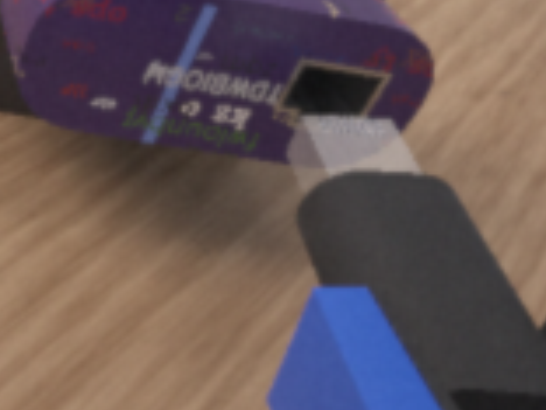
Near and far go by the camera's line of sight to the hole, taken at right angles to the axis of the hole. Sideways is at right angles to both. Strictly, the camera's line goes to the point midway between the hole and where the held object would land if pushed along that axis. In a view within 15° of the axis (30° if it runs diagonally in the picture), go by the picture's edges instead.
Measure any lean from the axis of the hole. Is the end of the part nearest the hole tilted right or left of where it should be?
right

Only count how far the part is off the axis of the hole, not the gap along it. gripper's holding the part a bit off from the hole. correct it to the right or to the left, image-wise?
to the right

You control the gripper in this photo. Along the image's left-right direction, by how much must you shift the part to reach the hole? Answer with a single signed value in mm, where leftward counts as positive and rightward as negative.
-2.6 mm

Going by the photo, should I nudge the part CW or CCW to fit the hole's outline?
Nudge it 11° CW.

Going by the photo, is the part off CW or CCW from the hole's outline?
It's off 11° CCW.

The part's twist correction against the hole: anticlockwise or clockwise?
The twist correction is clockwise.
